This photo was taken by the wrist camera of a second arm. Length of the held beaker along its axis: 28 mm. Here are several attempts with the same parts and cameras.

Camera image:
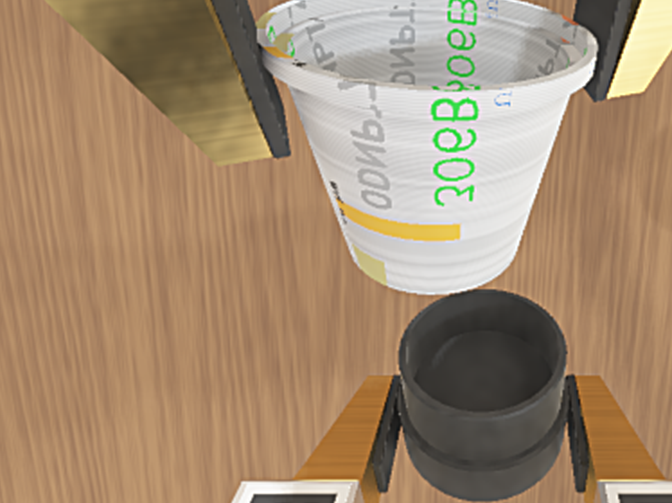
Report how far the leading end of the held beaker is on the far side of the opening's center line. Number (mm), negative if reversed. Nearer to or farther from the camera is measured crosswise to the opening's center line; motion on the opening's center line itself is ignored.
-1.7
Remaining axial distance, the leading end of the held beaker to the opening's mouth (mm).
25.7 mm

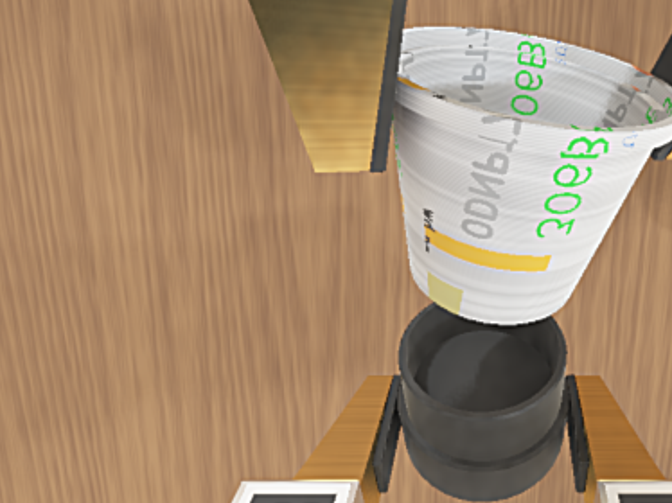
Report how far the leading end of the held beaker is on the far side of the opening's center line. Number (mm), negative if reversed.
-4.1
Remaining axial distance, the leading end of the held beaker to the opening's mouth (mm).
21.6 mm

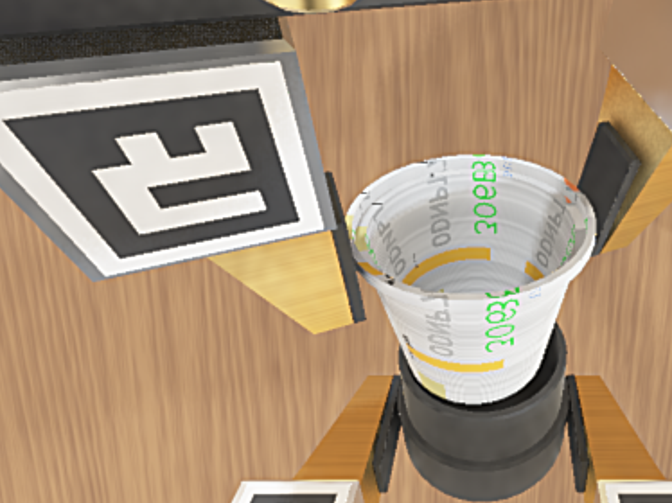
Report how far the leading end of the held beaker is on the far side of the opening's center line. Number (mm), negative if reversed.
-0.5
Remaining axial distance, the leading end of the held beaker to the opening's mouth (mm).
0.6 mm

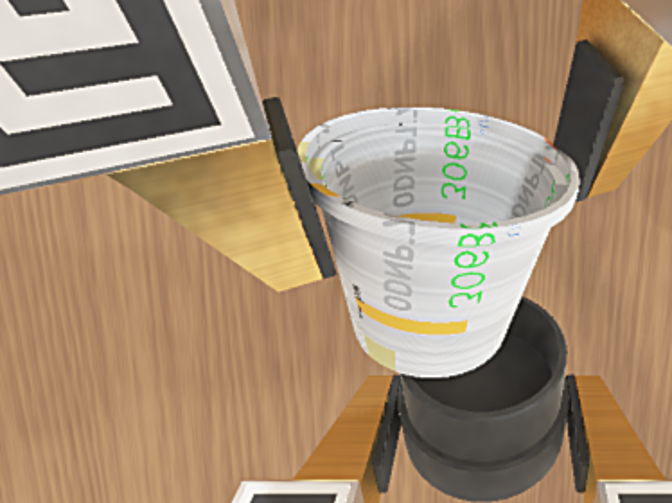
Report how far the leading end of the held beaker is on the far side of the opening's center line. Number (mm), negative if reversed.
-2.9
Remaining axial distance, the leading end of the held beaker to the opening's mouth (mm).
10.4 mm
